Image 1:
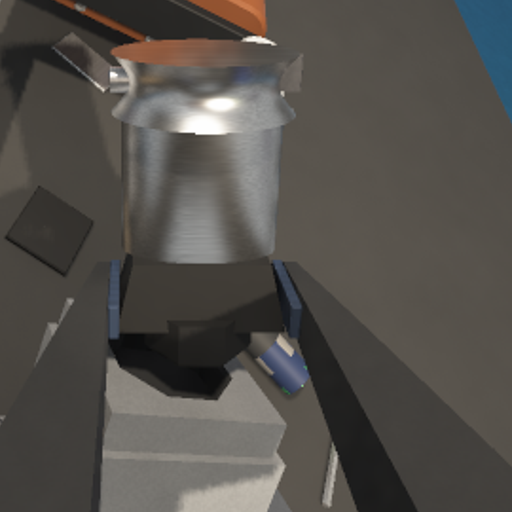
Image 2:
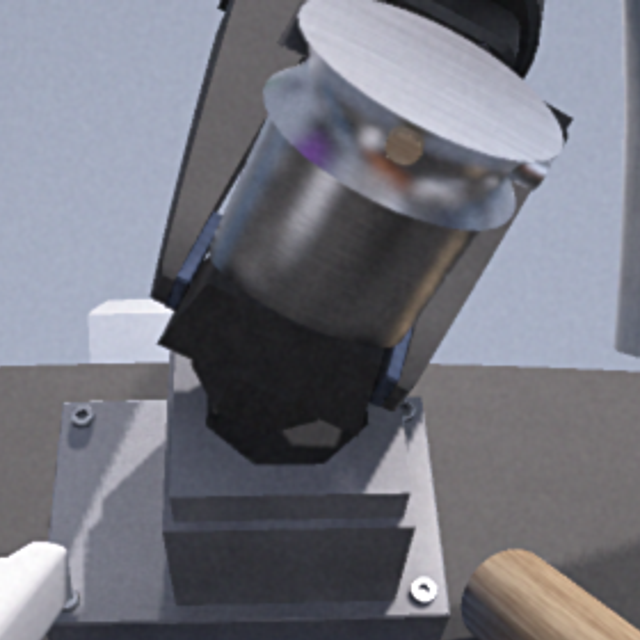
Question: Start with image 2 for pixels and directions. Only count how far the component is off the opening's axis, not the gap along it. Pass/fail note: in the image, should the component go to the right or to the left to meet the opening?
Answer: To the right
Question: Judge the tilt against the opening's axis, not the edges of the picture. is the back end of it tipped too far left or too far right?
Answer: right
